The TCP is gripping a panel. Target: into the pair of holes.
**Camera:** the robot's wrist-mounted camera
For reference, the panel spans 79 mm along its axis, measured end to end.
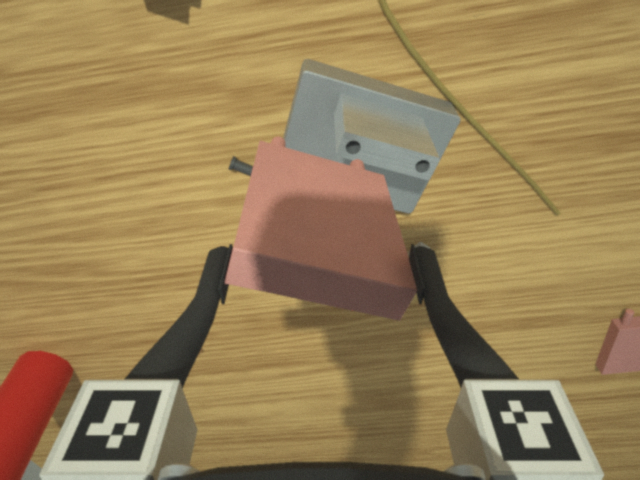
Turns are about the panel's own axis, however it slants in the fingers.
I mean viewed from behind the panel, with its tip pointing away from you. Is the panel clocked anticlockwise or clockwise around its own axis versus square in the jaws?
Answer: clockwise
